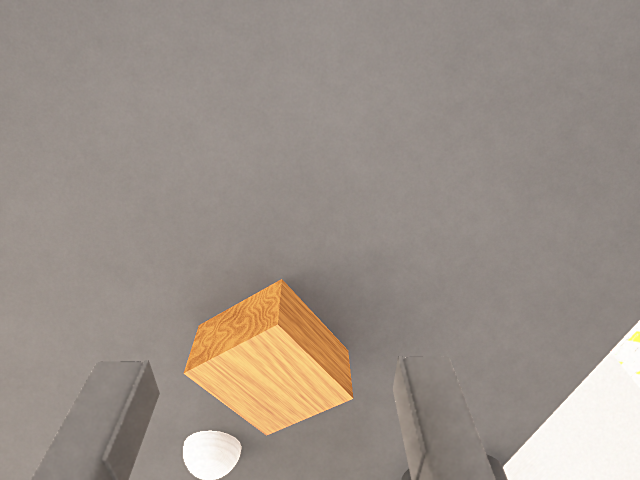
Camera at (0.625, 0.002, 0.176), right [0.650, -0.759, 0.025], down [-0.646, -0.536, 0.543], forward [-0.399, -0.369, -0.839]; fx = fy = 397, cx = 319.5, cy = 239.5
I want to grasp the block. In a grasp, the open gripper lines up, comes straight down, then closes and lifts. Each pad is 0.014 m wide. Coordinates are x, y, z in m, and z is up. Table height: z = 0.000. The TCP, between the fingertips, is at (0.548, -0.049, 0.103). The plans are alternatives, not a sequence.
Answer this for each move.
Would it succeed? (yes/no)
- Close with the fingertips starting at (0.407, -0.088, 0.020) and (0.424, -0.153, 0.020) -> no
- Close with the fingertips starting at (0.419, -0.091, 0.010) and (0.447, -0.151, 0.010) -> no
